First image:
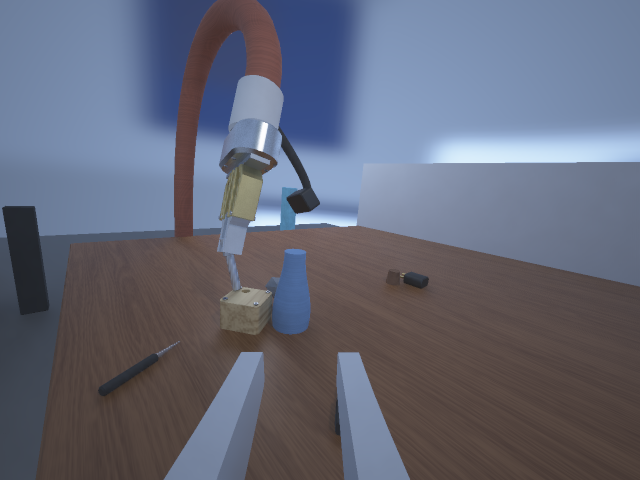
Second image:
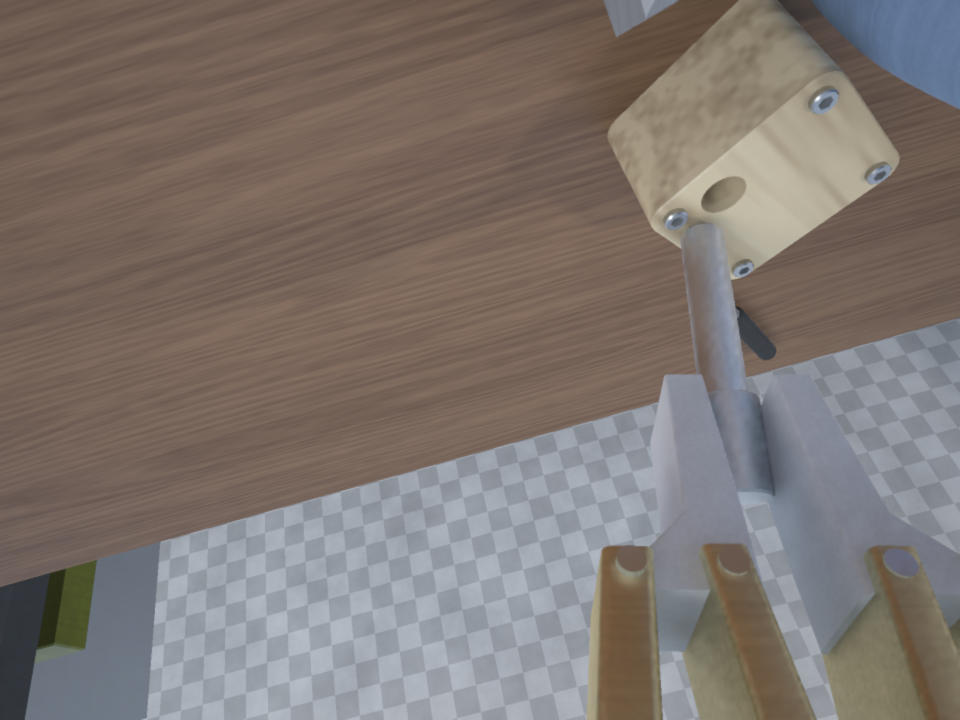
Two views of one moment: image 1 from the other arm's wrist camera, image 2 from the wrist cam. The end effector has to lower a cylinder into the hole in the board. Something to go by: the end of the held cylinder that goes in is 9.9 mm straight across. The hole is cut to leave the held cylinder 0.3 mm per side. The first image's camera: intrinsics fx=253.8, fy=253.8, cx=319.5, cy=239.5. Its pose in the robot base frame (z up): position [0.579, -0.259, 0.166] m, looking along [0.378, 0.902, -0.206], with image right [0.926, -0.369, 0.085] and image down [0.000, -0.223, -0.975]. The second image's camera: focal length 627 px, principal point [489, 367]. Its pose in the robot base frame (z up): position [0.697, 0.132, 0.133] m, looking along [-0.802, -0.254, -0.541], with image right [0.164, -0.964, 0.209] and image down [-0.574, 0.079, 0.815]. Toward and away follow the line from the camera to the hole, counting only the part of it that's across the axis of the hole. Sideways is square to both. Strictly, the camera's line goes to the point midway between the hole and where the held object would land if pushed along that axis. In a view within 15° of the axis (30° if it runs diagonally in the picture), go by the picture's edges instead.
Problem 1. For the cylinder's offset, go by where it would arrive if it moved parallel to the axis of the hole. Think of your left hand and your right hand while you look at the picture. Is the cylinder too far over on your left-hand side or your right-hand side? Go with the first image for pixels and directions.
It's too far over on the left-hand side.
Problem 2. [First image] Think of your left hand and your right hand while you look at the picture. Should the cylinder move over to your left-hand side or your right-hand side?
It should move over to the right-hand side.
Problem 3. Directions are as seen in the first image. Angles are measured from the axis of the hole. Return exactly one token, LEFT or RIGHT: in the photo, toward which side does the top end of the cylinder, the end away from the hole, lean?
LEFT
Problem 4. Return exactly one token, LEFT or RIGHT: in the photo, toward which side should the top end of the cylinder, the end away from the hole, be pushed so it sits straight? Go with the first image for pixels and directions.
RIGHT
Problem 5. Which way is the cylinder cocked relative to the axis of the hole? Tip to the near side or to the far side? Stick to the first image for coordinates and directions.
near side
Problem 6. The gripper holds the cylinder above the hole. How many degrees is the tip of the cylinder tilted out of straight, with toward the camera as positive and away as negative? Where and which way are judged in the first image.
+10°
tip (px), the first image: [237, 290]
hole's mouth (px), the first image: [246, 291]
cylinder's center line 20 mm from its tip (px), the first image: [233, 274]
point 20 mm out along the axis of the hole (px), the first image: [246, 275]
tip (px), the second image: [700, 231]
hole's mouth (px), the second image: [723, 195]
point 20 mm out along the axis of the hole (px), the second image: [762, 257]
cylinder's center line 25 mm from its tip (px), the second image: [713, 322]
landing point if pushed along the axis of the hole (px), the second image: [699, 227]
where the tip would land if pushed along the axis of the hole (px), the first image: [237, 291]
